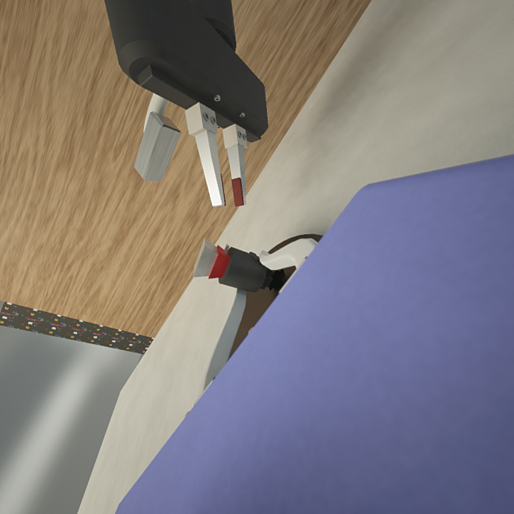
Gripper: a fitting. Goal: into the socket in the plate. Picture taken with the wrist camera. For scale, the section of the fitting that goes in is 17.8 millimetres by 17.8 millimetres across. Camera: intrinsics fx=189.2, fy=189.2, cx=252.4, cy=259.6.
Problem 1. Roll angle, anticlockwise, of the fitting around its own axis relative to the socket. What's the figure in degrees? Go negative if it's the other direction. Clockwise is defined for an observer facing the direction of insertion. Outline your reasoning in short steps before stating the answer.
Across its tip, its midline runs from [263, 286] to [271, 269]
Matched to the socket, that would run from [262, 285] to [272, 271]
So it's rolled about 16° anticlockwise
=> 16

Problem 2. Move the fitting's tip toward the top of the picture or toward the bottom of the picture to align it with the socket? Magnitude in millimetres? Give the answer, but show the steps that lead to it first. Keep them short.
Tip at [267, 278], socket at [276, 279]
Gap along the axis ≈ 7.6 mm
Pushed straight in, it lands at [274, 281]
Its miss has a component of 2.9 px toward the bottom of the picture
Scale that way ≈ 1.17 px/mm
Offset = 2.9 / 1.17 = 2.5 mm
=> 2.5 mm up

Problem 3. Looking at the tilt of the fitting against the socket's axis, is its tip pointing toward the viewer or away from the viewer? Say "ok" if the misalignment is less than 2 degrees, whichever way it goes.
Toward

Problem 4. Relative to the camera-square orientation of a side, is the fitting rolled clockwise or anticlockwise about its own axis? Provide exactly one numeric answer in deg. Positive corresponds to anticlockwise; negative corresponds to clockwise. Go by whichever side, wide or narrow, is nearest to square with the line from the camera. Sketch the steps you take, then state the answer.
Across its tip, its midline runs from [263, 286] to [271, 269]
Square to the camera, that would run from [264, 288] to [270, 268]
So it's rolled about 20° clockwise
=> -20
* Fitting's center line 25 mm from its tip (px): [240, 269]
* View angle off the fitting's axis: 64 degrees
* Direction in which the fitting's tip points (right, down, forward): [0.89, 0.31, 0.35]
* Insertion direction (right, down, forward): [0.79, 0.43, 0.44]
